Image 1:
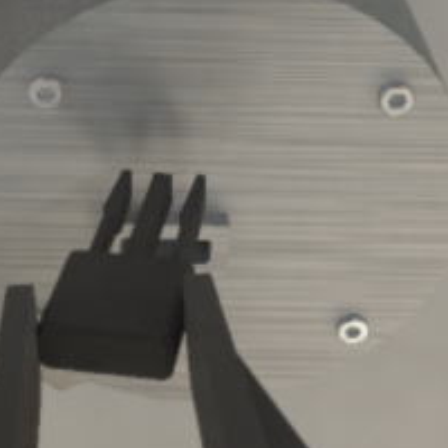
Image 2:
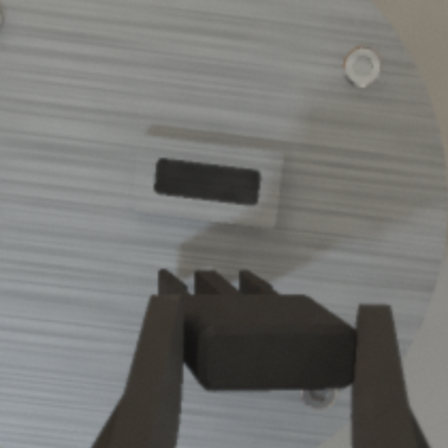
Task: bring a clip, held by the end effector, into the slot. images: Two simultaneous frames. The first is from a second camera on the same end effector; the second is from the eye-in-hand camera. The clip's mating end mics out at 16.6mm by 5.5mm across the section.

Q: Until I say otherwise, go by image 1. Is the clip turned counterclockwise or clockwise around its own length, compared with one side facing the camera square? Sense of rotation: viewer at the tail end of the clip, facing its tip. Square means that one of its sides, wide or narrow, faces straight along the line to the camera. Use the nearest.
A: Counterclockwise
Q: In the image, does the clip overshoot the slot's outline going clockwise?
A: No.
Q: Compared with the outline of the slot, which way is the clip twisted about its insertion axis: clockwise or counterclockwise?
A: It's twisted counterclockwise.
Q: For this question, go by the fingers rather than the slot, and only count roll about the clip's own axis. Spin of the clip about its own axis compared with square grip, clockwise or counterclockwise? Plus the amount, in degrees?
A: 0°
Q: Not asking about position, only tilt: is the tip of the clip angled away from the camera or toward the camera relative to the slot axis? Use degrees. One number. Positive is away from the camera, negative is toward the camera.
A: 6
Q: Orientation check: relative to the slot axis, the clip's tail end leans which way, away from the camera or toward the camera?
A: Toward
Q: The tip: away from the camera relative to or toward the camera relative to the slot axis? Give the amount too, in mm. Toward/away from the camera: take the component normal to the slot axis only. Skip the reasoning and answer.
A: 17 mm toward
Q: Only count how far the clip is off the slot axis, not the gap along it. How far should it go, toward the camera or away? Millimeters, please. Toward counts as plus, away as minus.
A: -17 mm
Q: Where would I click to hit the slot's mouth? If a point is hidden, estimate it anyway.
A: (165,251)
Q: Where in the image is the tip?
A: (164,184)
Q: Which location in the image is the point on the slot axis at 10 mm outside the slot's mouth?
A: (168,285)
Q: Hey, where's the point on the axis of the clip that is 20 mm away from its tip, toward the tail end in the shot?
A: (142,245)
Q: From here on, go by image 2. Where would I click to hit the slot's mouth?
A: (207,182)
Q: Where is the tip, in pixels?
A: (203,286)
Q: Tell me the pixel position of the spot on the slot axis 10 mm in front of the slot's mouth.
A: (205,182)
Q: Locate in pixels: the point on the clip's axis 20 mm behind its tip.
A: (230,311)
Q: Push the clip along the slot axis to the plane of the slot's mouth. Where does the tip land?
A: (204,285)
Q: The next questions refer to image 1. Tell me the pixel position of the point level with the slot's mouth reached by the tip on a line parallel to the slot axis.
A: (163,178)
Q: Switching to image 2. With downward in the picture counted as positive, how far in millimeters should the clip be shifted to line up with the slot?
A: -17 mm
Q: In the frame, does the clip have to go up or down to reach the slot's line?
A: It has to go up in the frame.
